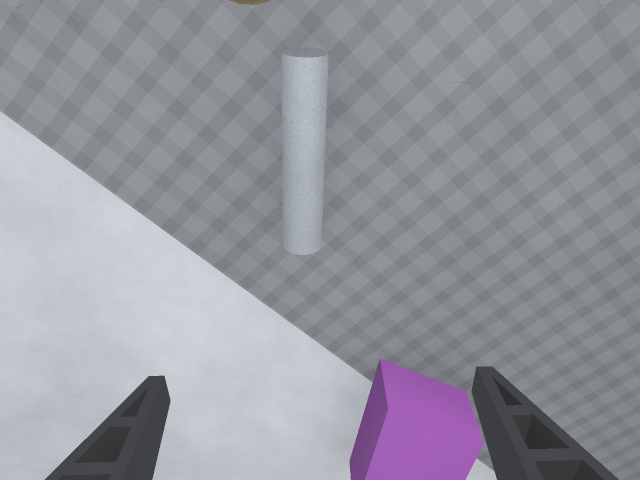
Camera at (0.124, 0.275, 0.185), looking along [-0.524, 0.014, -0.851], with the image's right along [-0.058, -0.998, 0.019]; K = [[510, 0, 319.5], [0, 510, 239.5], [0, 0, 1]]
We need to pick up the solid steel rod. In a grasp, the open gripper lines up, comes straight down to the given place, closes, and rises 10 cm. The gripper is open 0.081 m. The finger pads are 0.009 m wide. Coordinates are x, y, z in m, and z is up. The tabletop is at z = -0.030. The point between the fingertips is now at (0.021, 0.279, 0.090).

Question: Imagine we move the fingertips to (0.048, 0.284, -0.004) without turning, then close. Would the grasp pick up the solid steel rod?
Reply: No

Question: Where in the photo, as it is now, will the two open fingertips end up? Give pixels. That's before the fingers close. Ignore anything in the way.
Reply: (197, 156) and (403, 151)
